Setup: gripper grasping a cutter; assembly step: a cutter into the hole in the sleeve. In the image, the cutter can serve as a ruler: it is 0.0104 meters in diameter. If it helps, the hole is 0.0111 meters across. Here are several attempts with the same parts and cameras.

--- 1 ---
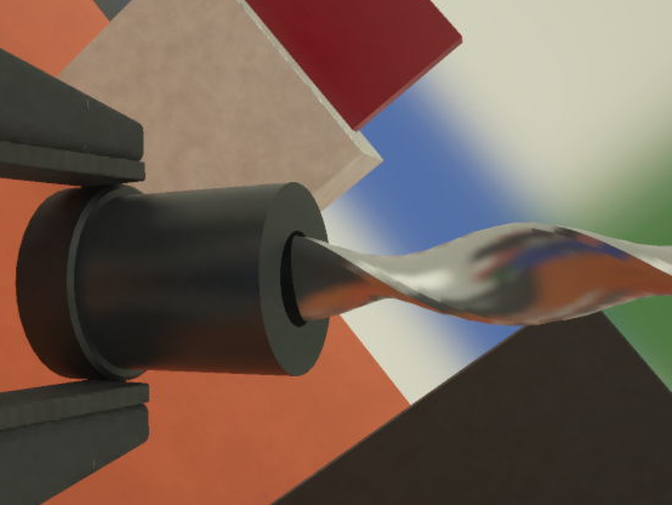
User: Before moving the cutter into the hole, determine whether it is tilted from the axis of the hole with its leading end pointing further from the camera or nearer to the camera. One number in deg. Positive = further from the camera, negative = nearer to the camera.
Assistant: 2
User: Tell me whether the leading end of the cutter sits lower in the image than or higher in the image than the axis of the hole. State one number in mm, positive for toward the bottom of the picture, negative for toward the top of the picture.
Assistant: 0.0
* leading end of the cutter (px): (301, 278)
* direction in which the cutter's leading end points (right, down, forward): [-0.85, 0.03, 0.52]

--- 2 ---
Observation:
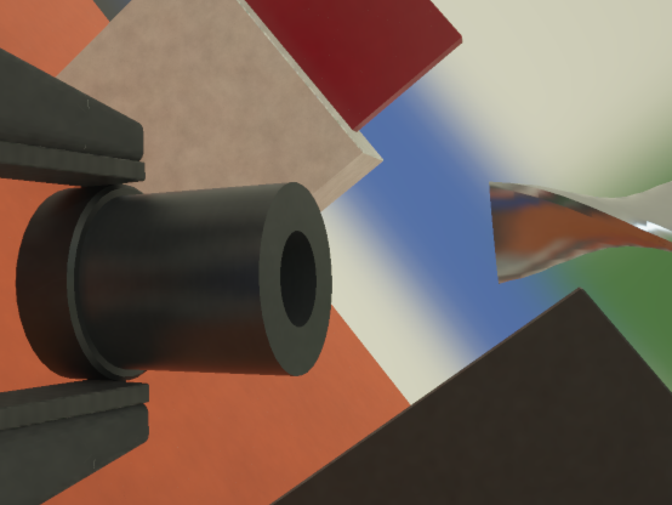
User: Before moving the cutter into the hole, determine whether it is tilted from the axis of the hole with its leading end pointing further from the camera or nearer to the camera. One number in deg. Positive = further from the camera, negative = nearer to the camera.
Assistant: -8
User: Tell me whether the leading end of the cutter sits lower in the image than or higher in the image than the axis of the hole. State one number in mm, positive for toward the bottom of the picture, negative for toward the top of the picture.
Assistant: -4.2
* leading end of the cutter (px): (493, 233)
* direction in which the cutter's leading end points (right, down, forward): [-0.93, 0.08, 0.37]

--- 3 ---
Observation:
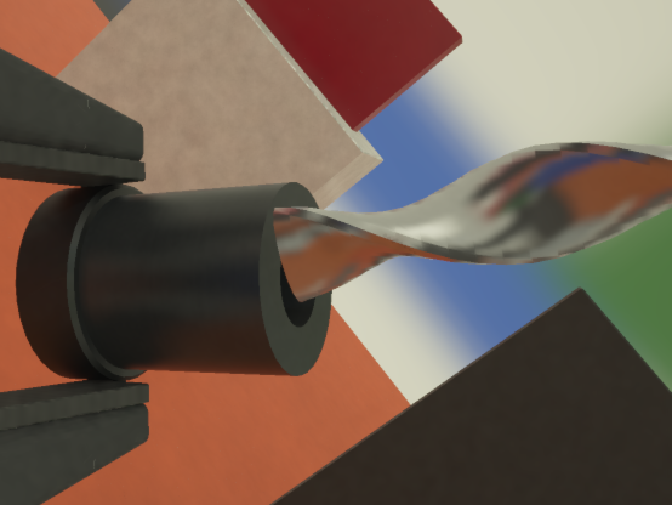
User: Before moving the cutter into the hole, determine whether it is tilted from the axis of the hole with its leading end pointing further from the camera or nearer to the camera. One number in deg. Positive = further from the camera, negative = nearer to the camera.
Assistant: 0
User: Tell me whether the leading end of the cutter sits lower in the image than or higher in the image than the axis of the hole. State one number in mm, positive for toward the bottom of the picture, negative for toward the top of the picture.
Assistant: -2.6
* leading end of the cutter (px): (288, 255)
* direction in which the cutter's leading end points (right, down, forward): [-0.86, 0.18, 0.48]

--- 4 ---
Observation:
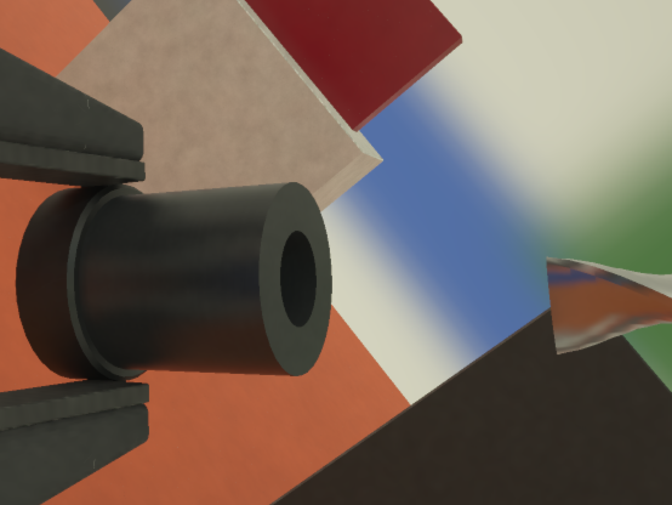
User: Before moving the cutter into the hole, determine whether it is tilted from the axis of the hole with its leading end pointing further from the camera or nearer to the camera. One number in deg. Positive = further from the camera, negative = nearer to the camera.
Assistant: -3
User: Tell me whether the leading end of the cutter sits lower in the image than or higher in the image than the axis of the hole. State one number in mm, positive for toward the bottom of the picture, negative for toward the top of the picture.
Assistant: 3.2
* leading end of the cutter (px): (552, 306)
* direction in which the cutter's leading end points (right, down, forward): [-0.89, 0.09, 0.44]

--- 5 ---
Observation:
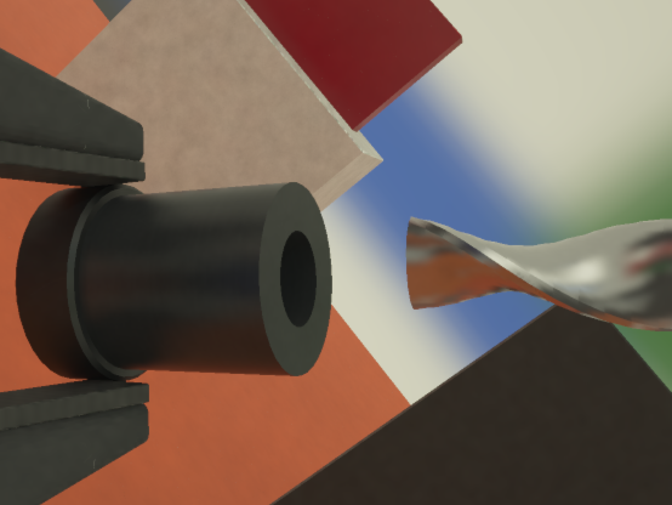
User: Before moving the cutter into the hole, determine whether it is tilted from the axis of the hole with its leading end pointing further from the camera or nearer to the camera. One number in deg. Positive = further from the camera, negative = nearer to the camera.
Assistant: 4
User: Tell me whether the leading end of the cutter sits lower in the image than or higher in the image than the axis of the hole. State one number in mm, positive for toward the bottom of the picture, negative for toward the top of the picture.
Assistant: -1.4
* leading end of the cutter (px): (413, 263)
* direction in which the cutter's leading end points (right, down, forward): [-0.84, -0.04, 0.55]

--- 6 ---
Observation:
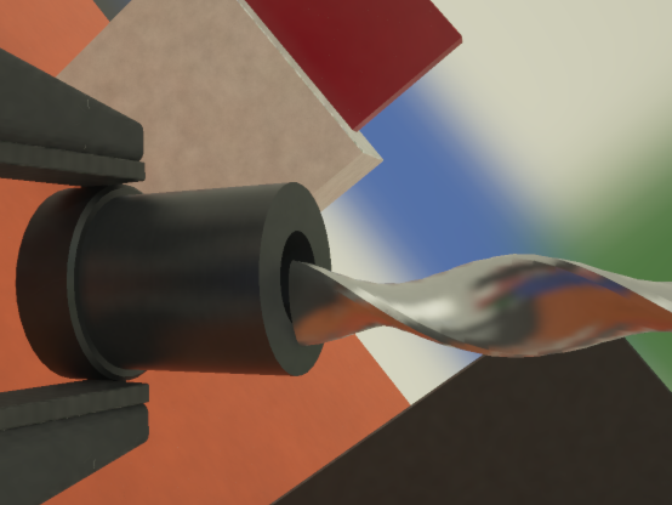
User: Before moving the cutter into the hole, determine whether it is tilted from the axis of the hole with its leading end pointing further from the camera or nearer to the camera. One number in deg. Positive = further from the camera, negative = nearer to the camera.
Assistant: 1
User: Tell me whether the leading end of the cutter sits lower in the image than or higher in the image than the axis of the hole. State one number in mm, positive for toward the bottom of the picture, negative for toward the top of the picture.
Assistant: 2.9
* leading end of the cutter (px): (298, 303)
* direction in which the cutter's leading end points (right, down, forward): [-0.87, 0.02, 0.50]

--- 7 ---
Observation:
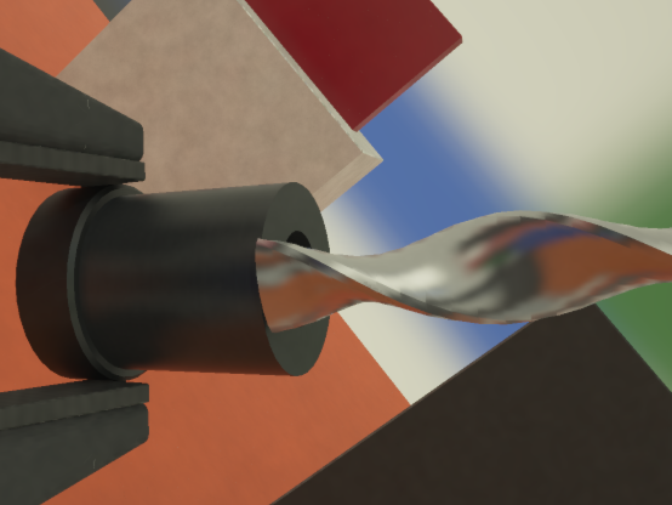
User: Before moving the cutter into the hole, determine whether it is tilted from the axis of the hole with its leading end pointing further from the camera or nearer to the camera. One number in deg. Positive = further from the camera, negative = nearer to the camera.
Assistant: -3
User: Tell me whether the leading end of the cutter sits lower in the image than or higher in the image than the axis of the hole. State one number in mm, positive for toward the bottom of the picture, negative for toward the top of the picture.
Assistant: 0.8
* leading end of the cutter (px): (266, 286)
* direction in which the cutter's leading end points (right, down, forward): [-0.89, 0.08, 0.45]

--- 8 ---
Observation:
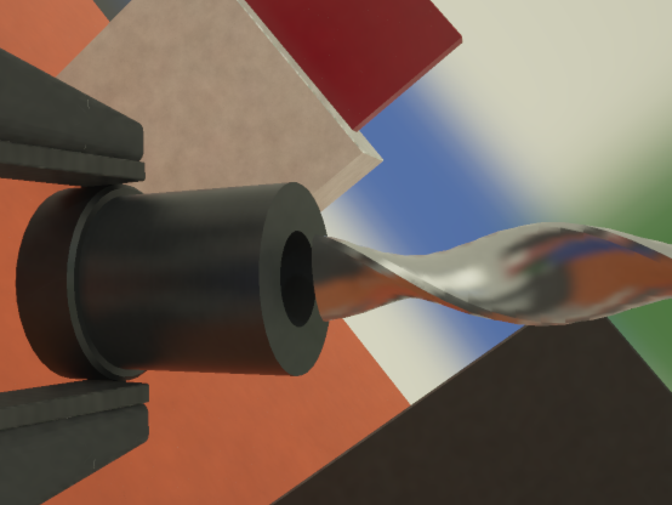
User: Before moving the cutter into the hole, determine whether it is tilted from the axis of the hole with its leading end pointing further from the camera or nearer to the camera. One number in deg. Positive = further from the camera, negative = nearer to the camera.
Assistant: 0
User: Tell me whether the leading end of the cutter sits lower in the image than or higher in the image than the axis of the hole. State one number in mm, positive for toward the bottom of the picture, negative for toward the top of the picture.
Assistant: 0.0
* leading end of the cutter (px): (320, 278)
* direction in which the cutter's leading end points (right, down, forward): [-0.87, 0.03, 0.49]
